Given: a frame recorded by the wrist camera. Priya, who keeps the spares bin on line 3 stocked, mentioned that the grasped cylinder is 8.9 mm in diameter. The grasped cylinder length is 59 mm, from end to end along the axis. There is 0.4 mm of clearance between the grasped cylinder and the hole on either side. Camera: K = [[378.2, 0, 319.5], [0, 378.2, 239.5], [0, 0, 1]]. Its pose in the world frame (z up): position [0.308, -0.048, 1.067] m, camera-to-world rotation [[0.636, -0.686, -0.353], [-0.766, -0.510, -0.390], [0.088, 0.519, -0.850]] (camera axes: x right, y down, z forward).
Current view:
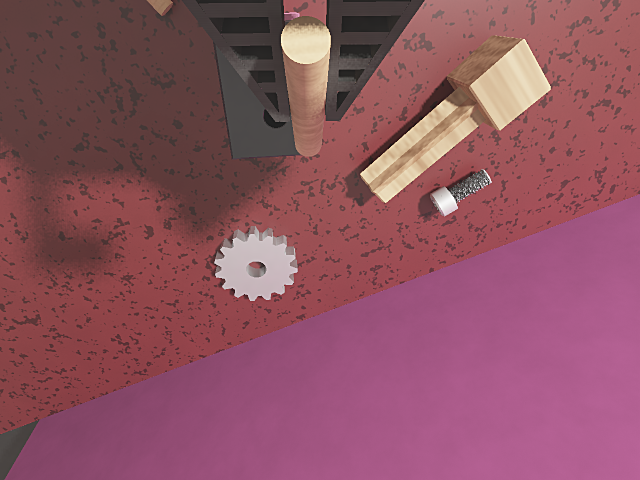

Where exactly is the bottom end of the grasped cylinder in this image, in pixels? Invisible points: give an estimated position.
(308, 143)

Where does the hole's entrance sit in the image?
(275, 116)

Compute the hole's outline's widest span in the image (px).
24

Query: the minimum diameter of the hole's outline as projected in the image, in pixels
23

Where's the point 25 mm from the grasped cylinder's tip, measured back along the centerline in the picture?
(307, 114)

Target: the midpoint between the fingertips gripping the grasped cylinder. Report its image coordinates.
(307, 114)

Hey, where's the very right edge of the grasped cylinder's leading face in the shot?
(321, 143)

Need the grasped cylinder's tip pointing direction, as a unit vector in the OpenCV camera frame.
[-0.02, 0.06, 1.00]

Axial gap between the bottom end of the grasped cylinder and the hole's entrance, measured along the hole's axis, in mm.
Hard to tell from nearly end-on: roughly 32 to 50 mm. A side view would help.

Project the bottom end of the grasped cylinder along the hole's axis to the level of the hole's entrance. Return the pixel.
(303, 117)

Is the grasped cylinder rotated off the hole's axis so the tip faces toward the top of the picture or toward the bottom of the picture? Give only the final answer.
down

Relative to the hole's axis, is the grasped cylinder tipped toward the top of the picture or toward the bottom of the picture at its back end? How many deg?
35° up

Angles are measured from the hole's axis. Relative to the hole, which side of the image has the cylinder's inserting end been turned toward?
Right

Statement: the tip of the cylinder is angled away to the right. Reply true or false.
true

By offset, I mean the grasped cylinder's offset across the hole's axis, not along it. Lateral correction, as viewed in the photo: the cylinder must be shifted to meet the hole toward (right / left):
Left

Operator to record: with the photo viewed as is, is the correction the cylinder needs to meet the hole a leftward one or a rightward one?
Leftward

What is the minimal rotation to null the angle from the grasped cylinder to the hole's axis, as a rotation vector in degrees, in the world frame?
[25, -25, 0]

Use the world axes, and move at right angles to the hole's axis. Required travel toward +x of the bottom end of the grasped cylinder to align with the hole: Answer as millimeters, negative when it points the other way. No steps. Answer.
-6.7

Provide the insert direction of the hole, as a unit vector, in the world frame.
[0.00, 0.00, -1.00]

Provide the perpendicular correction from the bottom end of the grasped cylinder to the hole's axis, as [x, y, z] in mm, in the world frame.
[-6.7, 9.2, 0.0]

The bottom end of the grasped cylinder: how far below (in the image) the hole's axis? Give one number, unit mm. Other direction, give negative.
0.7

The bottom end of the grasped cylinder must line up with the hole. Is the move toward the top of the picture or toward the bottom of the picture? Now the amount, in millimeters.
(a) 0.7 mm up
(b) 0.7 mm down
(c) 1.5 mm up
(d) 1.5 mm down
a
